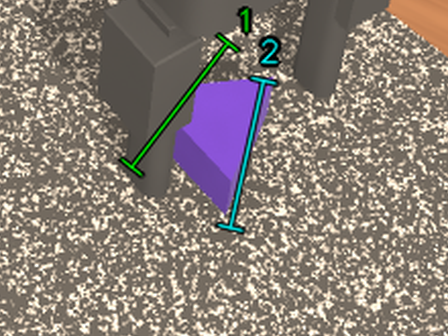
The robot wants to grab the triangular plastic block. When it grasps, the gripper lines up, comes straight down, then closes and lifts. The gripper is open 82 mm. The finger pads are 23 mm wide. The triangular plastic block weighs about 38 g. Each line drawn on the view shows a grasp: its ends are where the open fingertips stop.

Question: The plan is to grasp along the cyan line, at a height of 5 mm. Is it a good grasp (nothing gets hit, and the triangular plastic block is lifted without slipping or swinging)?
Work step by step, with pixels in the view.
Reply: Open fingertips: (230, 227) and (263, 80)
Way in: clear.
The fingers overlap it by 22 mm from their tips.
Width at the pads: 59 mm
Once gripped, the pads press on it head-on.
Weight: about 38 g
Center of mass: (214, 132), 14 mm horizontally from the middle of where it's gripped
The pads can hold that.
Answer: Yes.
